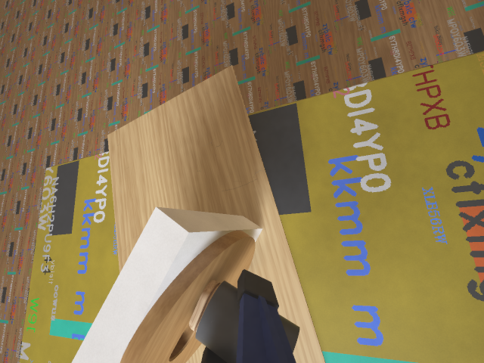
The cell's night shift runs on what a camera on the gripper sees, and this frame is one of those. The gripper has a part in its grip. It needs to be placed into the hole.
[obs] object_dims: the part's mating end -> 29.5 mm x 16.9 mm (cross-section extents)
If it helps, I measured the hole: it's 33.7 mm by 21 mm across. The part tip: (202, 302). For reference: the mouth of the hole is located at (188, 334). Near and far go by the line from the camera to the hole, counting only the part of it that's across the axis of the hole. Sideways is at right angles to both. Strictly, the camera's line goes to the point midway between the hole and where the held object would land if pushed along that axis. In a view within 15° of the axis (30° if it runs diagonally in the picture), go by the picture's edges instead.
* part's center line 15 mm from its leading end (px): (223, 317)
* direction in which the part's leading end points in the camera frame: [-0.87, -0.37, 0.33]
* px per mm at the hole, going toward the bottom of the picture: 1.9
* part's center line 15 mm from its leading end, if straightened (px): (221, 320)
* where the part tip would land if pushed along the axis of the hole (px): (200, 300)

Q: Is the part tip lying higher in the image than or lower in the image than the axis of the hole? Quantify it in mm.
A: 18 mm higher

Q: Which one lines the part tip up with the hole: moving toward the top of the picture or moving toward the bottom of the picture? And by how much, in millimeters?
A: 18 mm down

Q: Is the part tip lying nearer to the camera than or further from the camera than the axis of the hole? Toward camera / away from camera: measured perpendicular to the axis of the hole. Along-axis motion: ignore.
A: nearer

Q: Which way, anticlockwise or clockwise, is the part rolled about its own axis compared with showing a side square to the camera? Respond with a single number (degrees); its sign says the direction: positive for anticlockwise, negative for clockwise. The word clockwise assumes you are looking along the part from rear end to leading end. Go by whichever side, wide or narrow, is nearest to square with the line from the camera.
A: +30

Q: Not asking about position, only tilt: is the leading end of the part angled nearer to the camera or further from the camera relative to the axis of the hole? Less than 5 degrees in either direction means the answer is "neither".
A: neither

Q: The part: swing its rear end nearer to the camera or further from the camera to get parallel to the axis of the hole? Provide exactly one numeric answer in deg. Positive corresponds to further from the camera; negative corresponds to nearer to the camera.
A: -1
